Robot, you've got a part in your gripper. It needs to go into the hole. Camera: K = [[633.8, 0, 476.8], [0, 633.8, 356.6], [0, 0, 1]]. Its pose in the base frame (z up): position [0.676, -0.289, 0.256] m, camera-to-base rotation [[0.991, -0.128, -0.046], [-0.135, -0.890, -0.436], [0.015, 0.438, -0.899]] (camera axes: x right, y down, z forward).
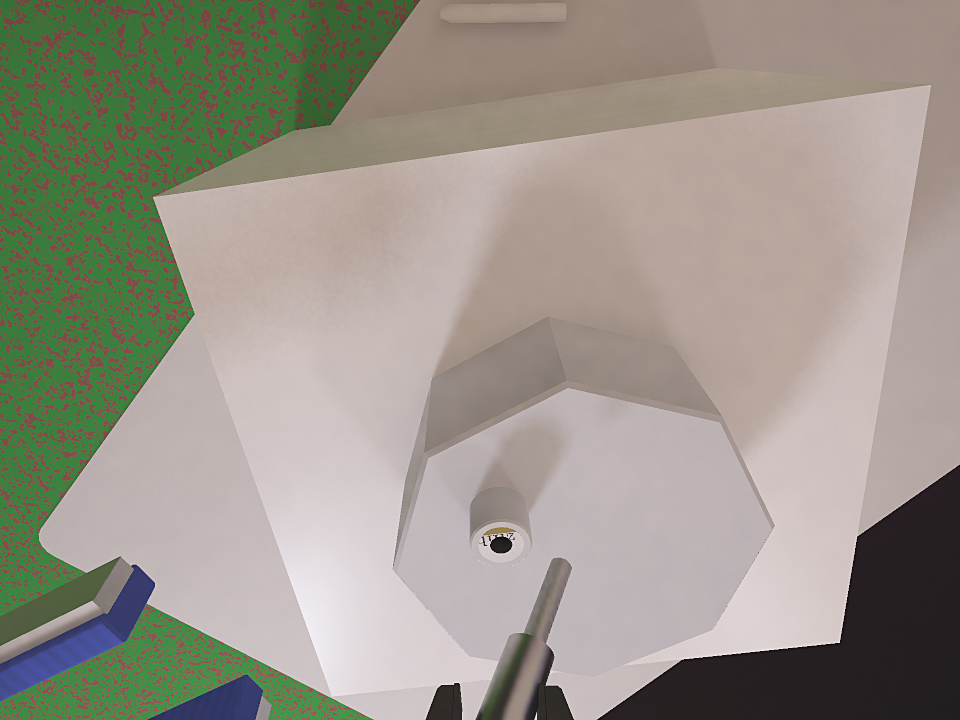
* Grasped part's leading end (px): [562, 562]
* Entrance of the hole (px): [501, 545]
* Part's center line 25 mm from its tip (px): [516, 689]
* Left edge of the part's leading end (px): [555, 561]
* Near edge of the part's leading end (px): [561, 557]
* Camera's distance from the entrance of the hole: 12.7 cm
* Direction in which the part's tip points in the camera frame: [0.39, -0.54, 0.75]
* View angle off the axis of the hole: 42.6°
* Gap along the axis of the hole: 0.005 m
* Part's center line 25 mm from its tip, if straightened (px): [585, 684]
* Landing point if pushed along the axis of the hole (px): [558, 543]
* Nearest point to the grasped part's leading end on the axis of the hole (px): [502, 564]
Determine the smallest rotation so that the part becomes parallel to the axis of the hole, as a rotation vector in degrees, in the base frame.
[-6, 25, 0]
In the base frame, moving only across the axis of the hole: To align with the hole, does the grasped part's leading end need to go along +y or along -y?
+y
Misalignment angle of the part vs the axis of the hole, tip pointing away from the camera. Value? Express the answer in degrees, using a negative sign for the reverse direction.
-6.7
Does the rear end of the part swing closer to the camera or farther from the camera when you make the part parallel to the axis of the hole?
Closer
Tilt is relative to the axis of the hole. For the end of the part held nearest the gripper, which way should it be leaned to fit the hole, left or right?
right
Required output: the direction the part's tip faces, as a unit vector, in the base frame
[0.42, 0.11, -0.90]
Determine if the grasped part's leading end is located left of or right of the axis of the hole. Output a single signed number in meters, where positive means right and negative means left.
+0.011
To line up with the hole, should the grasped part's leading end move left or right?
Left
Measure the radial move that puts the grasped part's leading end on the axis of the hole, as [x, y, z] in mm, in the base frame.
[-11.0, 1.3, 0.0]
